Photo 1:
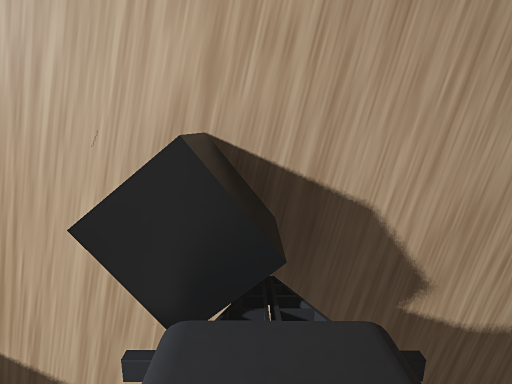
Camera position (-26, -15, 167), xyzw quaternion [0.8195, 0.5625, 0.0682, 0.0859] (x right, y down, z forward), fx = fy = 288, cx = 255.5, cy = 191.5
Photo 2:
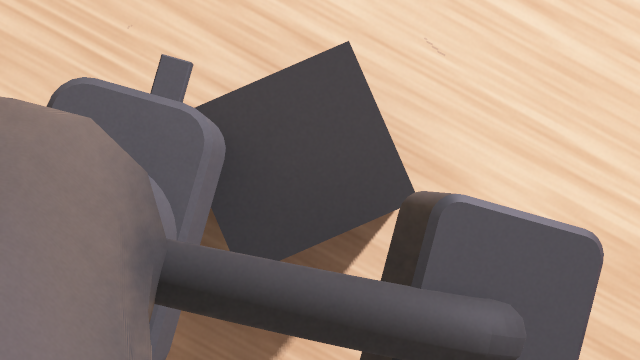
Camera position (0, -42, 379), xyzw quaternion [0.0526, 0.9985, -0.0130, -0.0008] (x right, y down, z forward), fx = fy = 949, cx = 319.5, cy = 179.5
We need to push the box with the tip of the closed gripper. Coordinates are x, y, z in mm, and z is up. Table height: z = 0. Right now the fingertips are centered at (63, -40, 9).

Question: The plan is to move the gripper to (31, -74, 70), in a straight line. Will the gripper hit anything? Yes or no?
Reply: Yes

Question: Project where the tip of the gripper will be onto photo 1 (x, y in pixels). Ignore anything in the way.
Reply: (162, 326)

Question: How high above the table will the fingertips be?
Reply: 70 mm

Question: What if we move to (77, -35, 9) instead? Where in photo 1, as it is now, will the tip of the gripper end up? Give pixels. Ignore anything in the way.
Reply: (282, 299)
